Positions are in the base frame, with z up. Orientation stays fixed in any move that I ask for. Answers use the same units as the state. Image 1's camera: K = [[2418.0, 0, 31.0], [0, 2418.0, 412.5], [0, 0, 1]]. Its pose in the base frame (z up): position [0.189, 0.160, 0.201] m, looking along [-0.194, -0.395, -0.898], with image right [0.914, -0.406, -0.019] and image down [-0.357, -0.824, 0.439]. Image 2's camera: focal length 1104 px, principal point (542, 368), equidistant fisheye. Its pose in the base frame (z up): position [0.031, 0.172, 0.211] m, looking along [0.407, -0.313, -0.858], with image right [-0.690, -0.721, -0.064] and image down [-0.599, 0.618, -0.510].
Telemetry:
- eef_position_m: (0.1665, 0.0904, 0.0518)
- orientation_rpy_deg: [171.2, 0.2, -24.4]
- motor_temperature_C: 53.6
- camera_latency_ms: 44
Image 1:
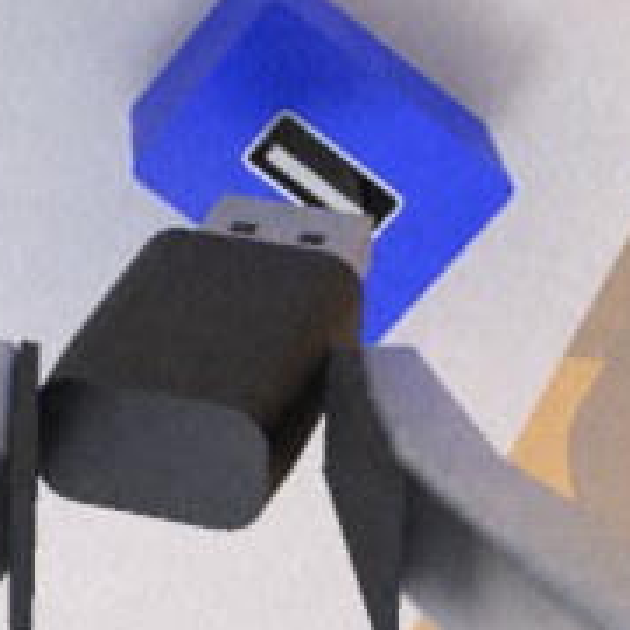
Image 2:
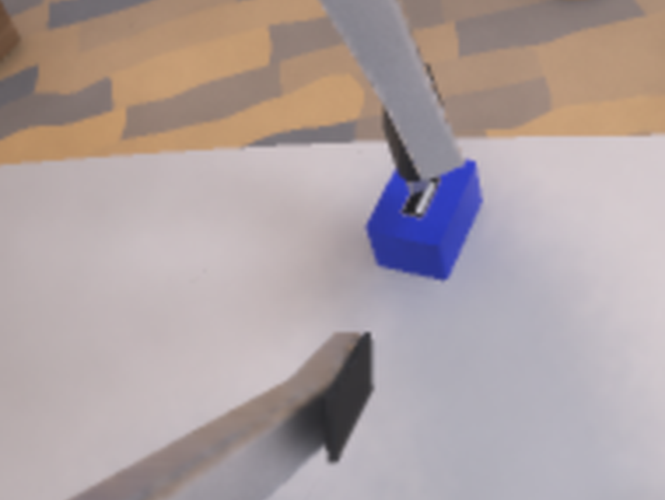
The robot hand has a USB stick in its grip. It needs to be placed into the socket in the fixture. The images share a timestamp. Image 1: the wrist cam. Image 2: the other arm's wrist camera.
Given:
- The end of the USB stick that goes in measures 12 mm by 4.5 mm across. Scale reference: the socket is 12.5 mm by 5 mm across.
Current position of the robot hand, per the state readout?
(0.1665, 0.0904, 0.0518)
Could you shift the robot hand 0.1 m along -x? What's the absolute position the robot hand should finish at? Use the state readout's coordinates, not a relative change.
(0.0665, 0.0904, 0.0518)
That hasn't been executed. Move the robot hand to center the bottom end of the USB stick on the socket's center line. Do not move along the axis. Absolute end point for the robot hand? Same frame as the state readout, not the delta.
(0.1691, 0.0881, 0.0518)
